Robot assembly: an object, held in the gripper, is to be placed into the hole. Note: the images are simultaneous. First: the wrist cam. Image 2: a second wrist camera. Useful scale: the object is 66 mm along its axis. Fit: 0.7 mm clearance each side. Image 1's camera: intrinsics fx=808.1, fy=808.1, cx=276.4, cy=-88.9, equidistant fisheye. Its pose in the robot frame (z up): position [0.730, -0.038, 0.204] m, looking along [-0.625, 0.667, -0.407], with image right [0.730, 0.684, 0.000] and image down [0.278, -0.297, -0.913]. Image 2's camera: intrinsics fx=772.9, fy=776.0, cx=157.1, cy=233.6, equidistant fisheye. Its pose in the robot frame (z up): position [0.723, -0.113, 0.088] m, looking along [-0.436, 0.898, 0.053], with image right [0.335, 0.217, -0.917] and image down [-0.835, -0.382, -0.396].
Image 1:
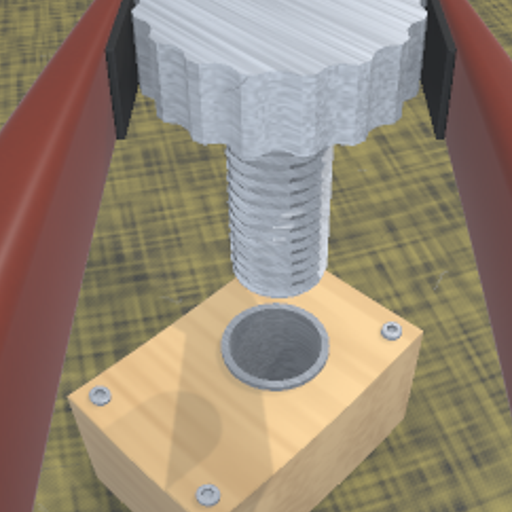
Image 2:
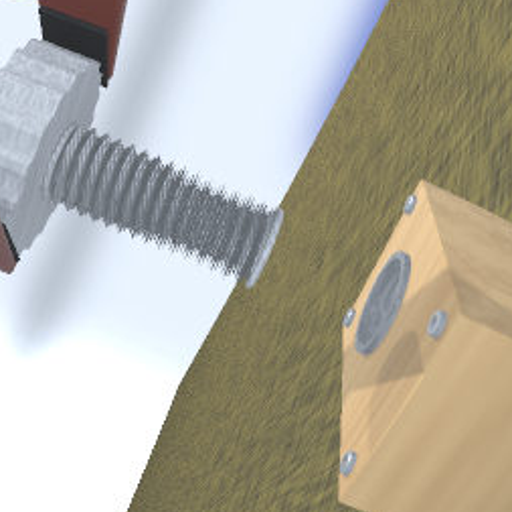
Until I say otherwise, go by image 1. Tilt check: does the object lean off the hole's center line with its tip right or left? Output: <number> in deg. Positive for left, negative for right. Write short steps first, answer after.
Tip at (279, 264)
50 mm back along its center line: (279, 72)
If it were straight, that would be at (279, 72)
The difference has a component of 0.0 px right
At about 5.86 px/mm, that's 0.0 / 5.86 = 0.0 mm
Its tail end leans asin(0.0 / 50) = 0° that way
Answer: 0
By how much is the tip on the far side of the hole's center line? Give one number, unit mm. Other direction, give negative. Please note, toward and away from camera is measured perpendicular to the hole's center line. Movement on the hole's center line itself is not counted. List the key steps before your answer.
Image 1: tip at (279, 264), hole at (275, 343)
Image 2: tip at (267, 249), hole at (378, 301)
Let g be the gap along the axis, d the offset away from image 1's camera, and s the offset to the right in image 1
s ≈ 0.8 mm
In image 1 it looks 16.8 mm out along the axis: 0.58 g + 0.82 d = 16.8
In image 2 it looks 27.5 mm out along the axis: 0.97 g + 0.23 d + 0.08 s = 27.5
Solving: g = 28.1 mm, d = 0.6 mm
Answer: 0.6
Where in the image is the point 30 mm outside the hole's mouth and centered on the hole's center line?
(275, 261)
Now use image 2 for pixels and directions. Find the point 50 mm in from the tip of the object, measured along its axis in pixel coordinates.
(64, 162)
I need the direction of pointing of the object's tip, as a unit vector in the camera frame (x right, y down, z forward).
[0.92, 0.40, -0.05]
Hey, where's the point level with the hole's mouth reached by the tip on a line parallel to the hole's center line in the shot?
(379, 298)
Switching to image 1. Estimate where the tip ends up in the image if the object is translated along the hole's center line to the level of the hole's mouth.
(278, 341)
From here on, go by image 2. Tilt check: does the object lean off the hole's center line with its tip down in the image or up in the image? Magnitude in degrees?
0°
